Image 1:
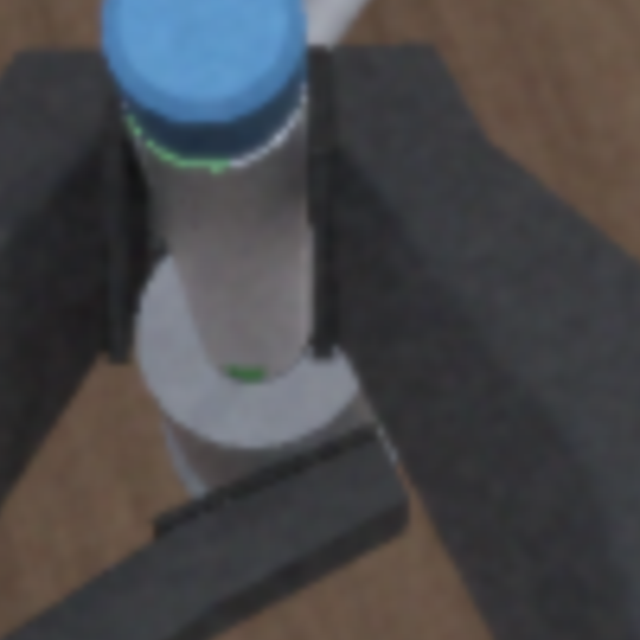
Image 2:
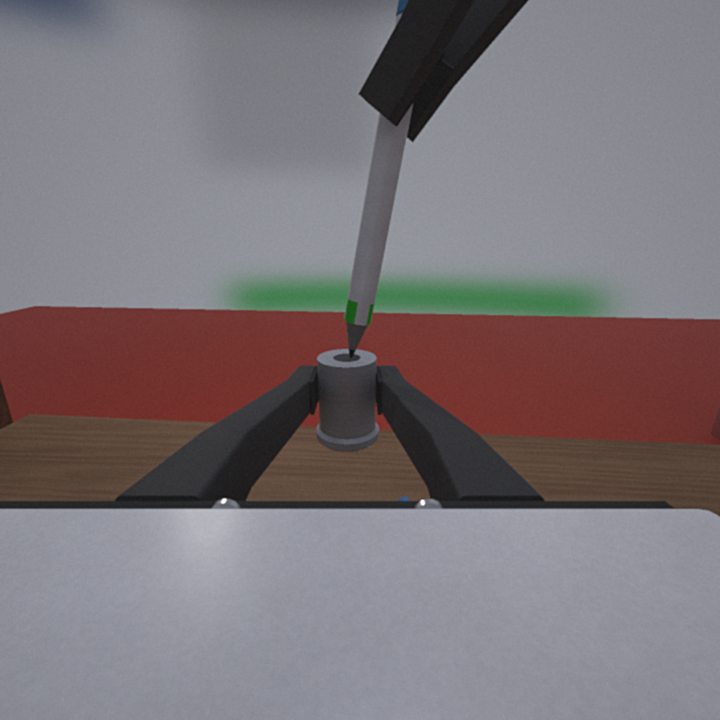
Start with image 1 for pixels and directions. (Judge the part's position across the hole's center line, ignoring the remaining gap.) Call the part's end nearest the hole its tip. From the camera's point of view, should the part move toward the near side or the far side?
Toward the far side.

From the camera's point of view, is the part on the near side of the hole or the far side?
The near side.

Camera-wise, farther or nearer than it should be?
Nearer

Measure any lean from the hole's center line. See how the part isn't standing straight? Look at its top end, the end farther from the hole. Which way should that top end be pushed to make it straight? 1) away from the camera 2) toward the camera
1

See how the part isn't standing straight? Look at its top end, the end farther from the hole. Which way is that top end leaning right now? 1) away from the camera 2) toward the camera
2
